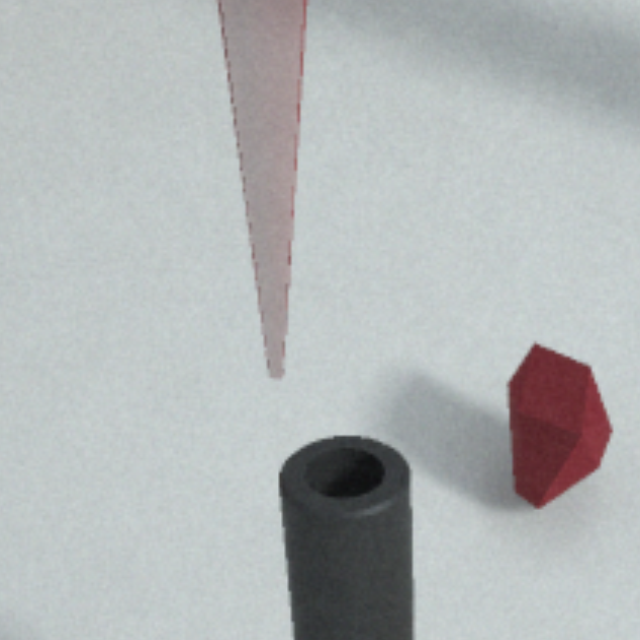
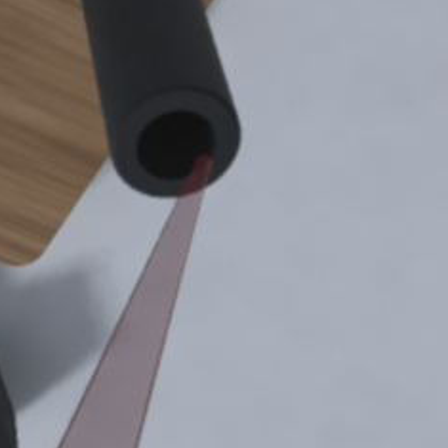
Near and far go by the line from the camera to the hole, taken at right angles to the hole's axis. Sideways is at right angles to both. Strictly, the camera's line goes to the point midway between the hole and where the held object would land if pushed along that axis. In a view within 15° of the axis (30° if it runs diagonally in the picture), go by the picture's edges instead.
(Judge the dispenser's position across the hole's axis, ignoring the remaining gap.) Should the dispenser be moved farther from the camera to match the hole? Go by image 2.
Yes
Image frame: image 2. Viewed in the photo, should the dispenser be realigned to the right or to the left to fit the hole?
Left
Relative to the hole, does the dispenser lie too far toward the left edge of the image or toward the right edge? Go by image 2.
It lies too far toward the right edge.
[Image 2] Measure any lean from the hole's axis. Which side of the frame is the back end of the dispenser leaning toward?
Left
